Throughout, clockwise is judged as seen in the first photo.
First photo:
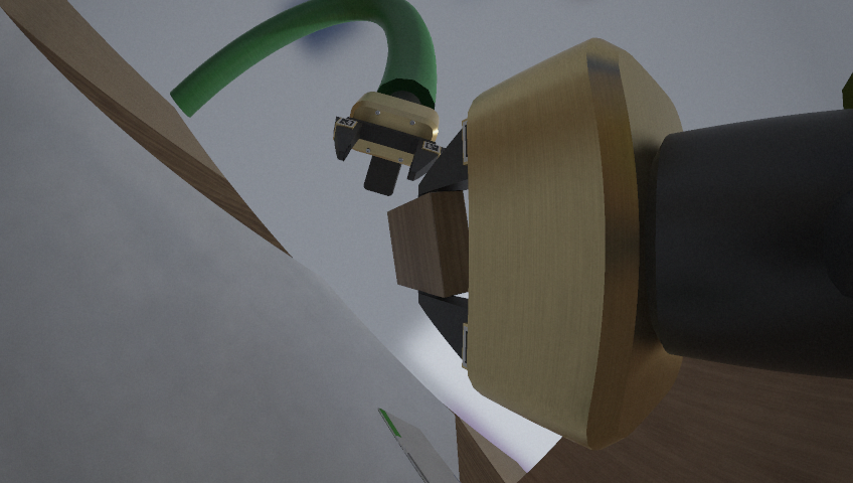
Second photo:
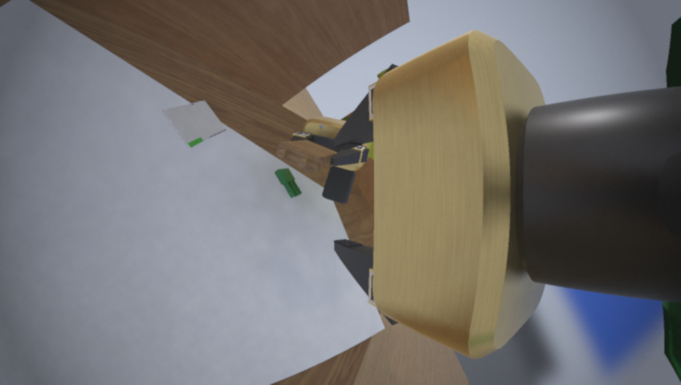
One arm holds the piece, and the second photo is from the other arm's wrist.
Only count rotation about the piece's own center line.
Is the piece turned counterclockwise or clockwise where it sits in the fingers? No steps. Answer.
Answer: Counterclockwise
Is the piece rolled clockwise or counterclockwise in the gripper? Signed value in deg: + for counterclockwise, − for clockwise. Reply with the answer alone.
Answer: 8
